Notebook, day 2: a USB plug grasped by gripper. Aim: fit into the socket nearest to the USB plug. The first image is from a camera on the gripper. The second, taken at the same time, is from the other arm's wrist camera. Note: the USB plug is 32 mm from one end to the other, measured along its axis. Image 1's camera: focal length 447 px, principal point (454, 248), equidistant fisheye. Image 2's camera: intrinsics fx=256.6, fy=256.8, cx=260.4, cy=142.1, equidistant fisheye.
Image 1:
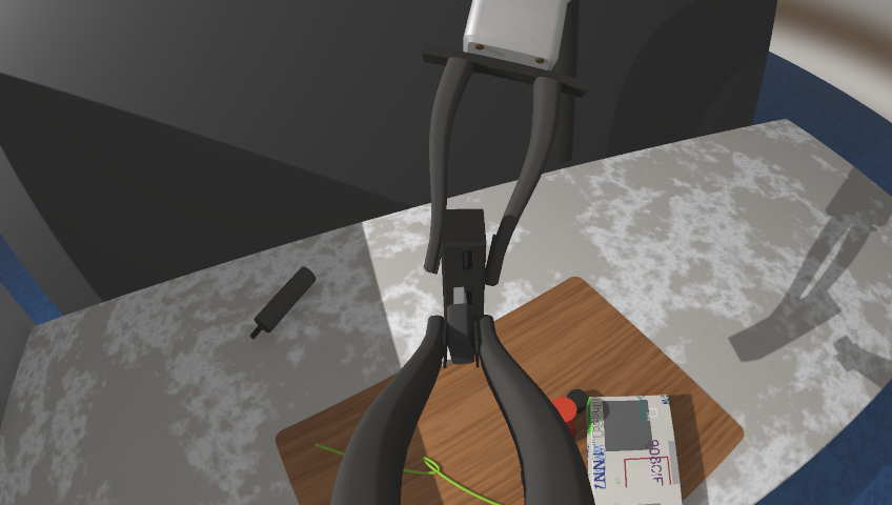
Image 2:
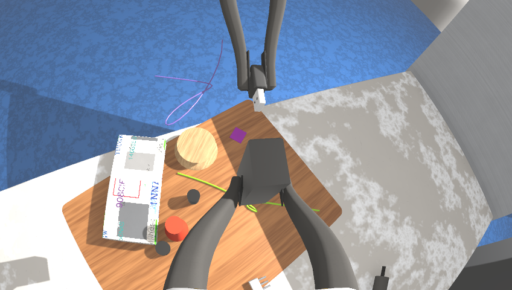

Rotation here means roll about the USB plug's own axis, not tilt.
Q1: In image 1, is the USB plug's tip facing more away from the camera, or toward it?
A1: Away
